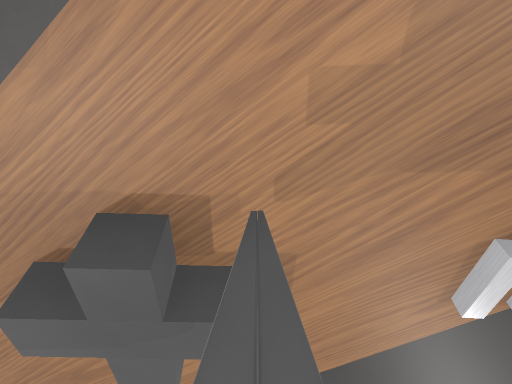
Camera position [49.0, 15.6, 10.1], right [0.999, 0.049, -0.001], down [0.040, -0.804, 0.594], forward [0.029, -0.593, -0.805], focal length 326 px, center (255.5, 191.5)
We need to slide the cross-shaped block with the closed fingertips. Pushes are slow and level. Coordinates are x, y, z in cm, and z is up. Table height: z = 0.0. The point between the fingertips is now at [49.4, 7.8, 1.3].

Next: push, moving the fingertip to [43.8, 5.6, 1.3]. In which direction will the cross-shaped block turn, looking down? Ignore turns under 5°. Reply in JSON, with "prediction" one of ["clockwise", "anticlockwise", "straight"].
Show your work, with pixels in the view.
The push goes from [257, 220] to [113, 257].
In the view, it goes mostly left.
The center of mass is at [142, 310].
The push's line passes above the center of mass.
Pushing left, above the center of mass, turns it counterclockwise.
Answer: {"prediction": "anticlockwise"}
